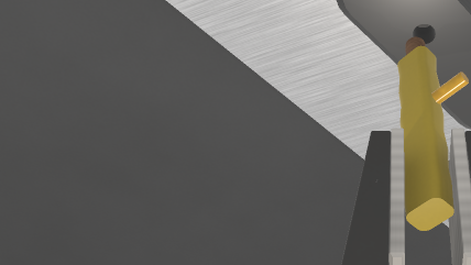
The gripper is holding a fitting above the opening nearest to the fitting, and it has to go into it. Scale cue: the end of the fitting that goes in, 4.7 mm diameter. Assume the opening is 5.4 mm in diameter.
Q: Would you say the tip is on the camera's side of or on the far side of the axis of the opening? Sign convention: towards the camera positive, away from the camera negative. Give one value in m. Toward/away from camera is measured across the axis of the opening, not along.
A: -0.0027

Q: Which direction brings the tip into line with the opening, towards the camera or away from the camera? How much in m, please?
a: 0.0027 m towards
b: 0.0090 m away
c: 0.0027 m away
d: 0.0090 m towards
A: a

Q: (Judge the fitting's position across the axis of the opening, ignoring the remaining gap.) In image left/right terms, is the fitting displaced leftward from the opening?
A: Yes

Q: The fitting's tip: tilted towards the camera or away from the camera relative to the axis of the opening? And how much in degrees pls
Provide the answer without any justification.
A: away, 1 deg

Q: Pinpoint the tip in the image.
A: [415, 45]

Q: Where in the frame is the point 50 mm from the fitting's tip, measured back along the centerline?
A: [427, 189]

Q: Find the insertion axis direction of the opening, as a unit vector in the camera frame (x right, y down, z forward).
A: [0.00, -0.68, 0.74]

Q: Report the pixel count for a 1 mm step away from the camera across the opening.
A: 3.8

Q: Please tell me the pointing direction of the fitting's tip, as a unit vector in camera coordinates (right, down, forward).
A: [-0.03, -0.66, 0.75]

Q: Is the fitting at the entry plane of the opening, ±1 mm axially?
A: yes

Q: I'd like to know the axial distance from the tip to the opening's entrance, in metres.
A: 0.0002 m
